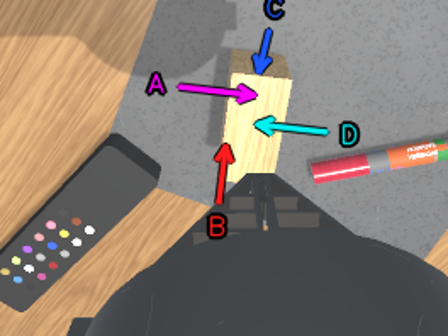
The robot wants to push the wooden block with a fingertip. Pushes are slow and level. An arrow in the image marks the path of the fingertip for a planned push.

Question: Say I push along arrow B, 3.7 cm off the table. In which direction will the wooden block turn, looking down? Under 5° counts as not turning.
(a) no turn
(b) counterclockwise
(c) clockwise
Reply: c
